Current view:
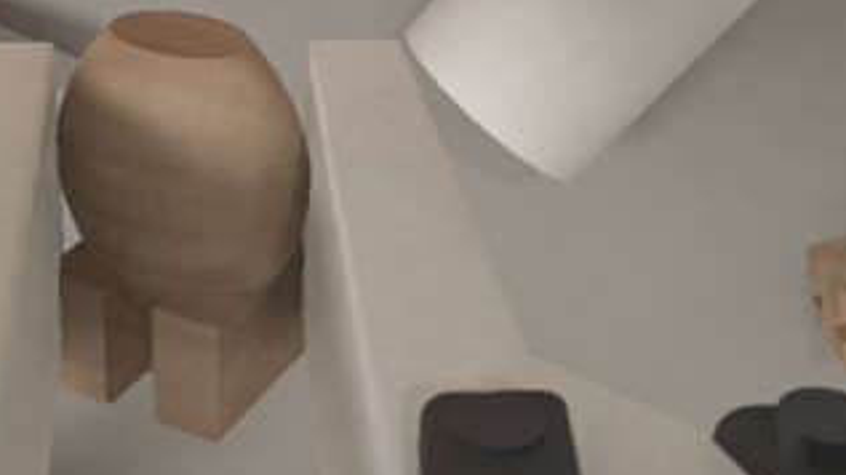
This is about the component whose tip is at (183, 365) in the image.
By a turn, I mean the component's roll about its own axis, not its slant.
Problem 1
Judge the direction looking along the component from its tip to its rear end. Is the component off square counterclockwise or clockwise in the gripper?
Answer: counterclockwise
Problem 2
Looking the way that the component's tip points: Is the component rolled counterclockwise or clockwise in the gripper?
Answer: clockwise
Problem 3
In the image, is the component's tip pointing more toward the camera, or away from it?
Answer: away
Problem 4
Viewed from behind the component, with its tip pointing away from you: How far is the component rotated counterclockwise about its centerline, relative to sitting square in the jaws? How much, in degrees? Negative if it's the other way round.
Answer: -32
